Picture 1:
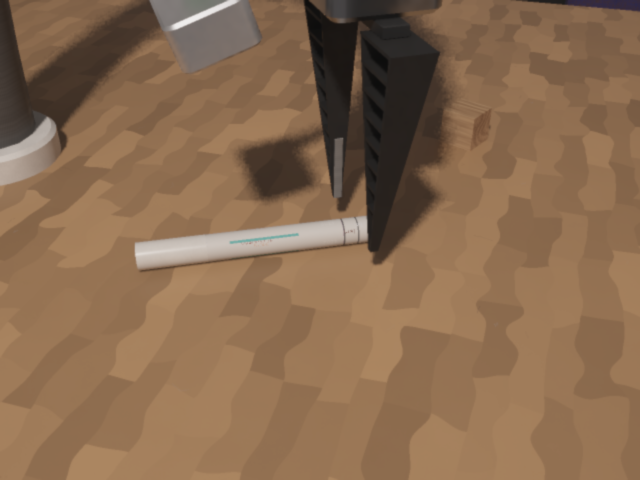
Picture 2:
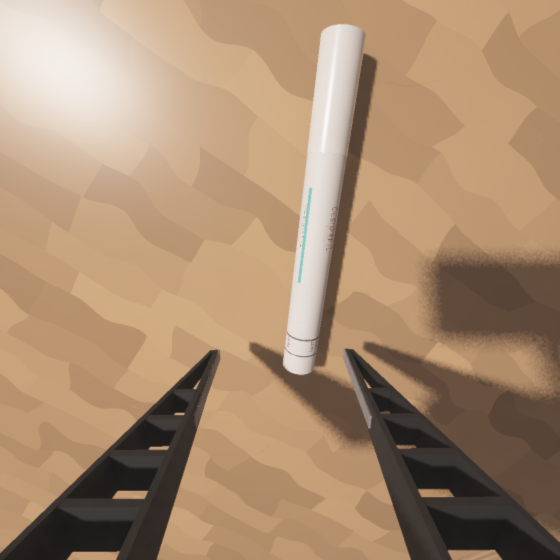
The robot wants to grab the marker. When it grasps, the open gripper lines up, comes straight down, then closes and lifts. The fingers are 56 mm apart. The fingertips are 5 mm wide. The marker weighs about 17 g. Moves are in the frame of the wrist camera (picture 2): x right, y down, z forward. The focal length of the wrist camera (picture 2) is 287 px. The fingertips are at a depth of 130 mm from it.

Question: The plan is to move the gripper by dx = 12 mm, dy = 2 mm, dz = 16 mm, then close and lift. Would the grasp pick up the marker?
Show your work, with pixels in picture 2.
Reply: Open fingertips: (250, 349) and (359, 348)
Their height above the table: 7 mm
Way in: clear.
The fingers overlap it by 10 mm from their tips.
Width at the pads: 15 mm
Once gripped, the pads press on it head-on.
Weight: about 17 g
Center of mass: (317, 227), 62 mm horizontally from the middle of where it's gripped
The pads can hold that.
Answer: Yes

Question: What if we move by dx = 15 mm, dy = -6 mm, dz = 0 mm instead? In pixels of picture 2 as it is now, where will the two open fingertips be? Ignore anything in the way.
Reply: (253, 340) and (377, 339)

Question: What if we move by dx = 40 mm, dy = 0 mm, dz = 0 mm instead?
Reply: (309, 354) and (432, 353)

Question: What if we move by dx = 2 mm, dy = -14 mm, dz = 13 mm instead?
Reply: (229, 320) and (341, 319)

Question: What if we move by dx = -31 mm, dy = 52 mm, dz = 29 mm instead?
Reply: (174, 435) and (275, 434)

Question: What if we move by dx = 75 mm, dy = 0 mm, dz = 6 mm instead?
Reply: (380, 351) and (498, 350)
